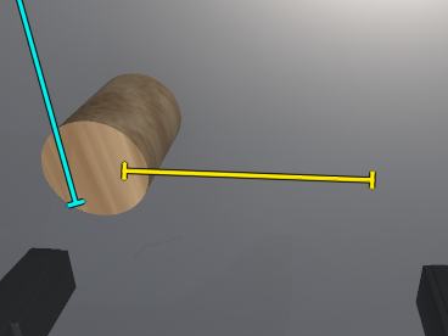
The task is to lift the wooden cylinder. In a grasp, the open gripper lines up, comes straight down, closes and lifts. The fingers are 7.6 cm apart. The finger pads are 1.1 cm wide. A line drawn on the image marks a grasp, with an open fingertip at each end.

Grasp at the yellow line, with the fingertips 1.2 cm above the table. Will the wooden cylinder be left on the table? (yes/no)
yes
